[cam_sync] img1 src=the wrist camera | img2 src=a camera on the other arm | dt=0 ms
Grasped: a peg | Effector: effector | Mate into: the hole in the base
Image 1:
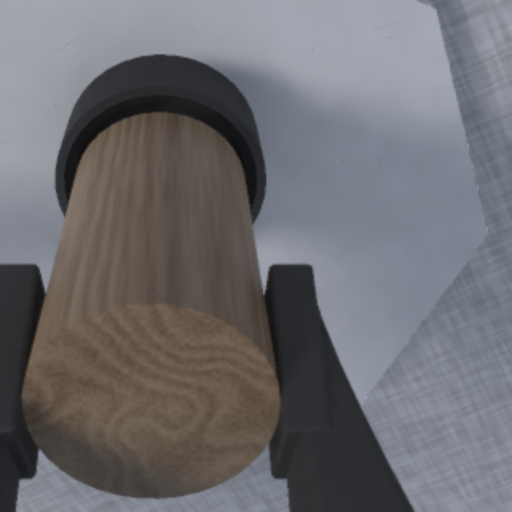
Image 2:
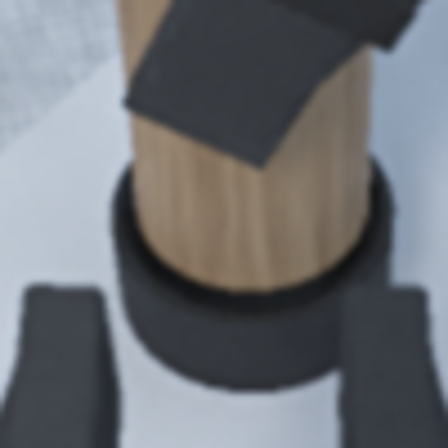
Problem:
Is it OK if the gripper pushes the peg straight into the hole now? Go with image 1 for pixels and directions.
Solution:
Yes. It's lined up and straight, so push it straight in.
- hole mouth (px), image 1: [160, 184]
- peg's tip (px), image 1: [160, 190]
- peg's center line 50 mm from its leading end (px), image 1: [152, 382]
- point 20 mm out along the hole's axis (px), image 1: [158, 243]
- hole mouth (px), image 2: [252, 208]
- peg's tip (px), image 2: [252, 198]
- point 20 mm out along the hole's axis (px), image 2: [248, 107]
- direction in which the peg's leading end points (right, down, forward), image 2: [0.01, 0.73, 0.68]
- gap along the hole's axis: 2.1 mm
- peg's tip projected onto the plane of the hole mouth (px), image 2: [252, 208]
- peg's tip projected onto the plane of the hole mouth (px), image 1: [160, 184]
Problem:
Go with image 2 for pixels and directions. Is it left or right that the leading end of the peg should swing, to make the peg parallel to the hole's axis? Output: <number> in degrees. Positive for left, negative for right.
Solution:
0.0
